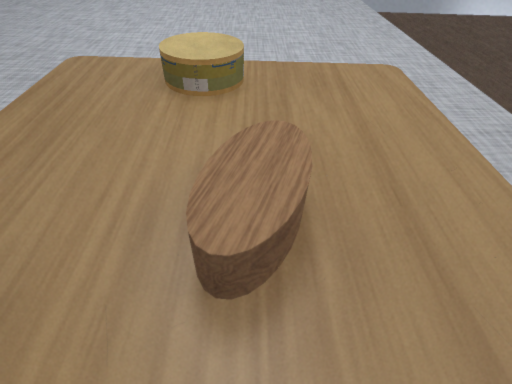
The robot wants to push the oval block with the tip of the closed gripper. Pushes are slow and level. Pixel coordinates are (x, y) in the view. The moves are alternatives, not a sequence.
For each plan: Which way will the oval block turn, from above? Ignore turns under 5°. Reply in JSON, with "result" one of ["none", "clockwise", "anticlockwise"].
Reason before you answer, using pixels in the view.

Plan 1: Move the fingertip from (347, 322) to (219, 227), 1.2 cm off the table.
Center of mass: (255, 196)
Looking along the push, its line passes 2.6 cm left of the center of mass.
Pushing on the left turns it clockwise.
Answer: {"result": "clockwise"}

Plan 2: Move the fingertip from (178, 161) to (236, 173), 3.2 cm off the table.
Center of mass: (255, 196)
Looking along the push, its line passes 0.1 cm right of the center of mass.
That leaves almost no lever to turn it.
Answer: {"result": "none"}
